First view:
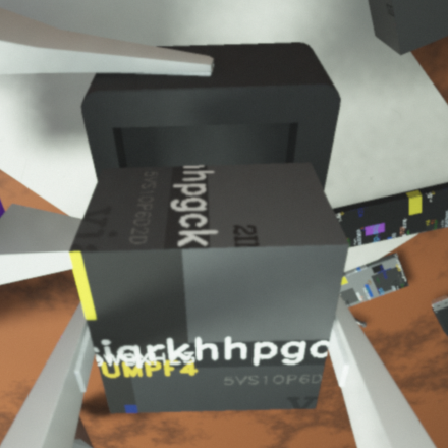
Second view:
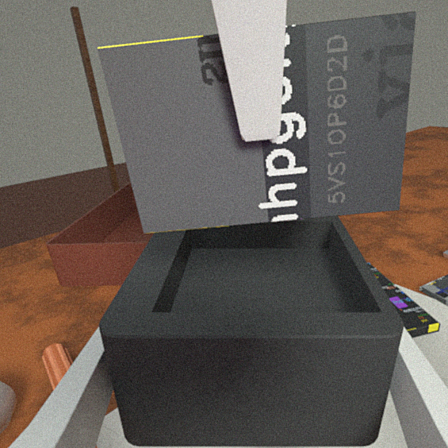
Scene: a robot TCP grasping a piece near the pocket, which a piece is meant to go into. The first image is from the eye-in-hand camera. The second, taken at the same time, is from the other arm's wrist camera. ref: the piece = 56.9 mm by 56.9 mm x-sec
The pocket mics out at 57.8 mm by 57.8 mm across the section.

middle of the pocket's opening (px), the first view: (207, 199)
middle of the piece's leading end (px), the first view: (208, 247)
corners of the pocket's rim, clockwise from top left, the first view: (112, 128), (298, 122), (281, 256), (135, 260)
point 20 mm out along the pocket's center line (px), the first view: (208, 237)
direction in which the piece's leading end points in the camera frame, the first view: [-0.01, -0.57, 0.82]
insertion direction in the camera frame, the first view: [-0.01, -0.65, 0.76]
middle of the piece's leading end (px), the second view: (265, 184)
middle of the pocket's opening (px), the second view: (263, 255)
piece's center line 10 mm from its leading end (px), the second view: (262, 151)
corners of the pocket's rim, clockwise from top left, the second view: (189, 221), (331, 221), (382, 312), (151, 312)
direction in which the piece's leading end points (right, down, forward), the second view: [0.10, 0.91, 0.40]
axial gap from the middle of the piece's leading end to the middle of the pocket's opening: 0.024 m
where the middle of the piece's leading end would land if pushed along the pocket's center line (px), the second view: (263, 255)
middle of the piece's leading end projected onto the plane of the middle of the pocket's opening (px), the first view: (207, 200)

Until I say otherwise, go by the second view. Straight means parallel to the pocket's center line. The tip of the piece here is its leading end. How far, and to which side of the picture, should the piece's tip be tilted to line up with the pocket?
5.7° to the left

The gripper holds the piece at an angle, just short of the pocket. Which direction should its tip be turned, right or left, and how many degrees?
Left, 5.7 degrees

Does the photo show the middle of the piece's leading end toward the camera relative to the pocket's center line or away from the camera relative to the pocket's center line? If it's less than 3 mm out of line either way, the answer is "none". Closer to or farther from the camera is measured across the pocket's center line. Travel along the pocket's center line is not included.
none

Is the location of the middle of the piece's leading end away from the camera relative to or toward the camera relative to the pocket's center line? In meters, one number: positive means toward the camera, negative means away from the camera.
0.000
